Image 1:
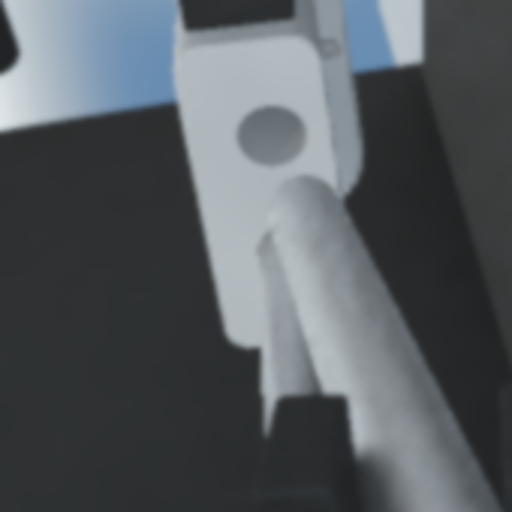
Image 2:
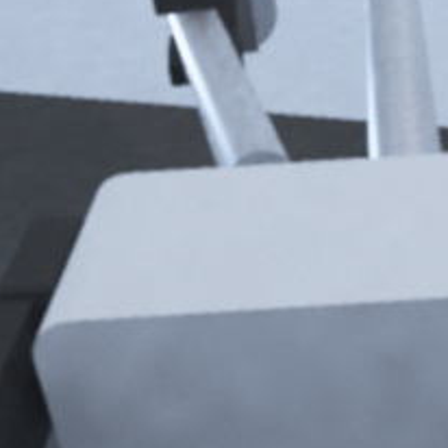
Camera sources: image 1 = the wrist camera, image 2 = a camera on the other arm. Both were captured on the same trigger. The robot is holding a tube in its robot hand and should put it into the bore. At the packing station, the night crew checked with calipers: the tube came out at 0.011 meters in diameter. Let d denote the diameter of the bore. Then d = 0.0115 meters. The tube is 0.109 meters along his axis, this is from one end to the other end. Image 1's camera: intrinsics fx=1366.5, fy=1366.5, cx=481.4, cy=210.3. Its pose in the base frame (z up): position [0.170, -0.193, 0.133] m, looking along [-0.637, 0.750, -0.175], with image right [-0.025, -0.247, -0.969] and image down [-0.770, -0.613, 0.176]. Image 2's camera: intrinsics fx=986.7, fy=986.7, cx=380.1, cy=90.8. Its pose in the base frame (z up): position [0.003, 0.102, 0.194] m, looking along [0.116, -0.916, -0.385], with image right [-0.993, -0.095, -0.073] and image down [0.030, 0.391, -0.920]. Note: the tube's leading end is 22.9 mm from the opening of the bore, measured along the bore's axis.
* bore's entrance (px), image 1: [272, 136]
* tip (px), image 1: [303, 210]
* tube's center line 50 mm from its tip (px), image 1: [354, 330]
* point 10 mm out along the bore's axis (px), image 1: [274, 167]
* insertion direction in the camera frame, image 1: [-0.16, -0.54, 0.83]
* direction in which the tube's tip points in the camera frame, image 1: [-0.24, -0.28, 0.93]
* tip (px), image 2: [260, 183]
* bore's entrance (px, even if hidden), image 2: [239, 252]
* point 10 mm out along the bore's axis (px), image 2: [247, 209]
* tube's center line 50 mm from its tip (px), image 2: [218, 79]
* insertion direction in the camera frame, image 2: [0.02, 0.47, -0.88]
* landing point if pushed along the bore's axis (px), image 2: [245, 275]
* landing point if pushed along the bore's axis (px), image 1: [296, 134]
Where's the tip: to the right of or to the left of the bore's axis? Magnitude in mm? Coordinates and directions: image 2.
right, 1.3 mm
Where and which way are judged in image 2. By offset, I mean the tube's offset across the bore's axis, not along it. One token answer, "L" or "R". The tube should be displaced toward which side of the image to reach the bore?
L
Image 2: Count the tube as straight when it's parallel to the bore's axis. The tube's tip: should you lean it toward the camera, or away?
away
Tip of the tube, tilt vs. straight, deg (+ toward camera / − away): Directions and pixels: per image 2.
10°
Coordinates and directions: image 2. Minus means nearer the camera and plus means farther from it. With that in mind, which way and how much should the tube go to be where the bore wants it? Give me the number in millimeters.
-3.8 mm
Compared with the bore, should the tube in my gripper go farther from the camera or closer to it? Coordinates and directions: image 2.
It should go closer to the camera.
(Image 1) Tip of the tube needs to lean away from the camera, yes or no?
No
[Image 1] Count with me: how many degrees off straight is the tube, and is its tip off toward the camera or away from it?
16 degrees, away from the camera.
